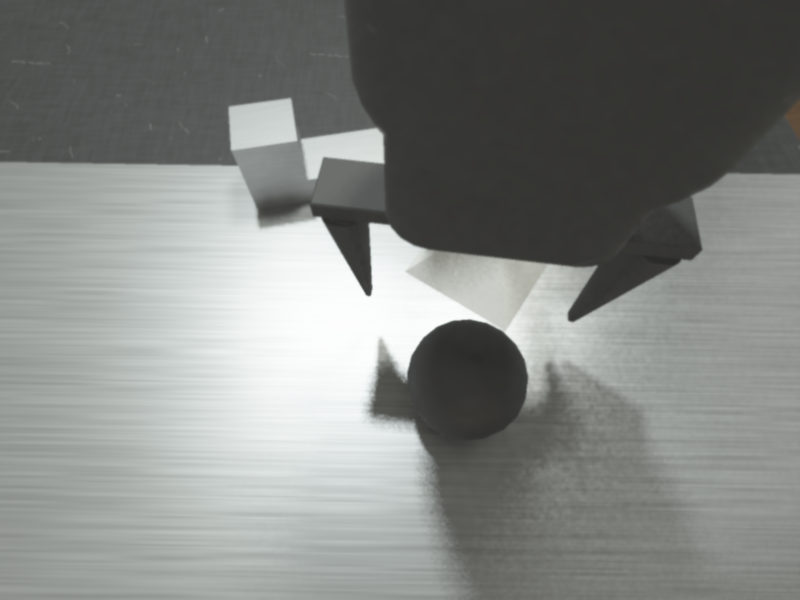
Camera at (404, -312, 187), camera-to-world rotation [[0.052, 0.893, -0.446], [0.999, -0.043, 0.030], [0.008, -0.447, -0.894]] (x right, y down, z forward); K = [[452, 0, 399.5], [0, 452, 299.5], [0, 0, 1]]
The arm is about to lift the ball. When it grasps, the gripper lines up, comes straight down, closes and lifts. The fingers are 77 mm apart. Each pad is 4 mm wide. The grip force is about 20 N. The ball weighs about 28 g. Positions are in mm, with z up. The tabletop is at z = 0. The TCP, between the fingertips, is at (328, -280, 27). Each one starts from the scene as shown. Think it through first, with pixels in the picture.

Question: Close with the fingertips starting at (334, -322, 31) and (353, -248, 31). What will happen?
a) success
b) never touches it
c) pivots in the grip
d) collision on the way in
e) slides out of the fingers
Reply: Open fingertips: (361, 319) and (567, 357)
Their height above the table: 31 mm
Way in: clear.
The fingers overlap it by 11 mm from their tips.
They meet a corner or a slope.
That's too steep for friction to hold.
Answer: e

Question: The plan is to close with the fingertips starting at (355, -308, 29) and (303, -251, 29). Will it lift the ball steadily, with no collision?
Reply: Open fingertips: (401, 373) and (532, 247)
Their height above the table: 29 mm
Way in: clear.
The fingers overlap it by 10 mm from their tips.
They only catch its edge, so the first finger pushes it aside.
Answer: No.

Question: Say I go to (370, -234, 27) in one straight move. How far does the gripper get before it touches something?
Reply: Path of the gripper's tip: (468, 304) to (610, 406)
Height above the table: 27 mm to 27 mm
After 27 mm, a finger hits the ball at (423, 336).
Answer: About 27 mm
